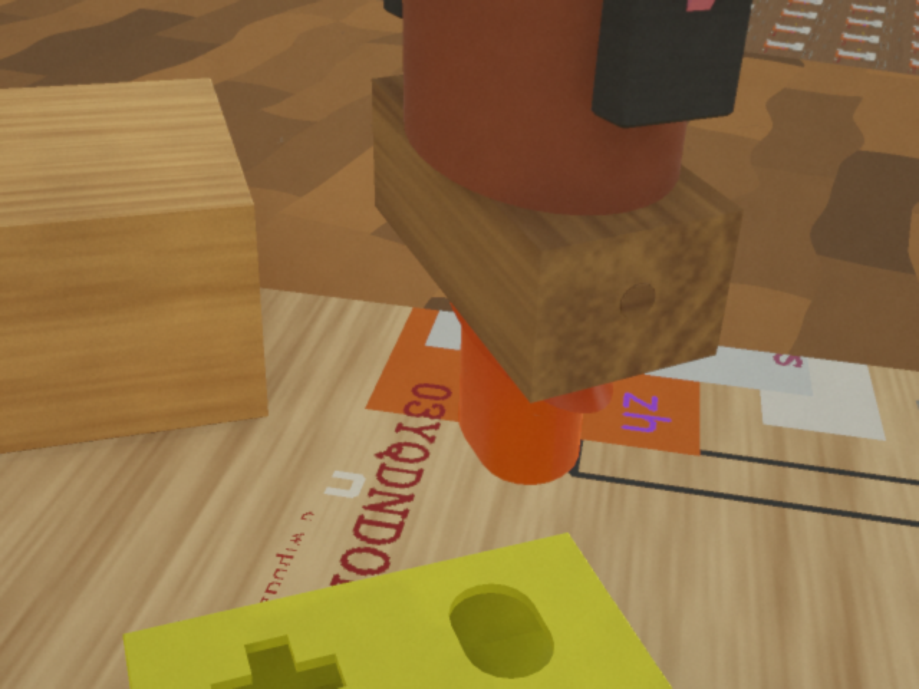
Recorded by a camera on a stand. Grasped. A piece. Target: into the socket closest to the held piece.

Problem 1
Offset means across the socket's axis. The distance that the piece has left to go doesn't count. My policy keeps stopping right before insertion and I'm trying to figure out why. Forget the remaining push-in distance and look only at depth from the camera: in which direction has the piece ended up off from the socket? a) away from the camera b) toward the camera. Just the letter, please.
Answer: b

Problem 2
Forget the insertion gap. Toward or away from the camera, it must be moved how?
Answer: Away from the camera

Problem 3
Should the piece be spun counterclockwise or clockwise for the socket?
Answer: Clockwise

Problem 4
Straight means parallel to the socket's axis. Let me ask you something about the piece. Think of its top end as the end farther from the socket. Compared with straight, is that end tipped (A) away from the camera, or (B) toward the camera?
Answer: B

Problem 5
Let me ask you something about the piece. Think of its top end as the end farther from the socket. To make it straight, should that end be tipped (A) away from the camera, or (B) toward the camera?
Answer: A
